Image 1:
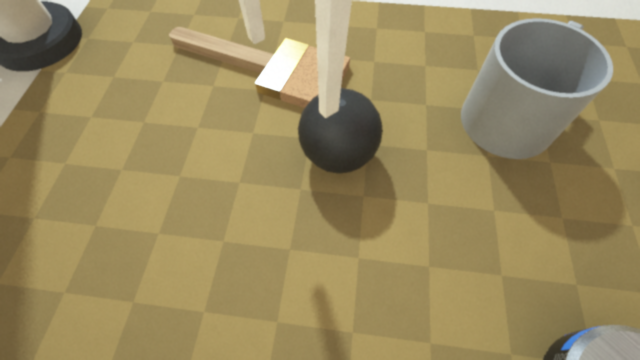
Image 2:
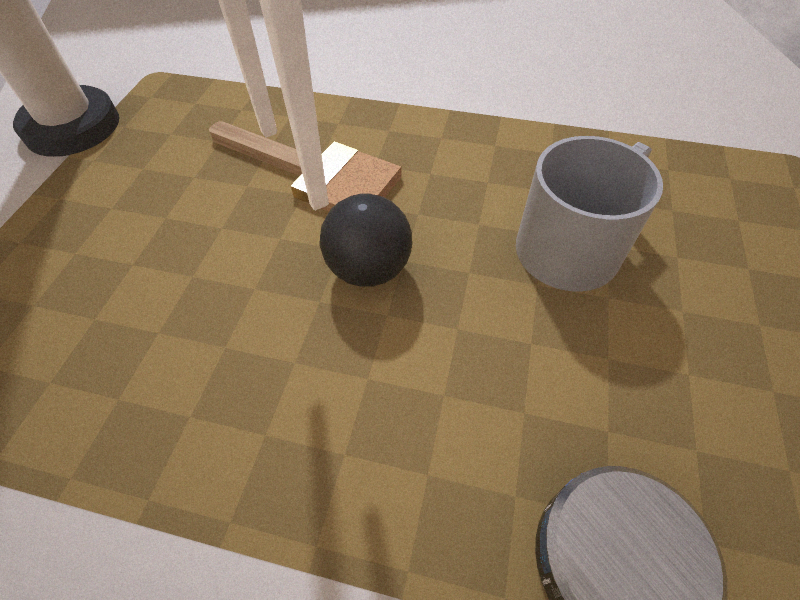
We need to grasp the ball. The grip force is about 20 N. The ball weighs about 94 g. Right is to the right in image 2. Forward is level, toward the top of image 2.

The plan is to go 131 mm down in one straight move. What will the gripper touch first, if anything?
The table
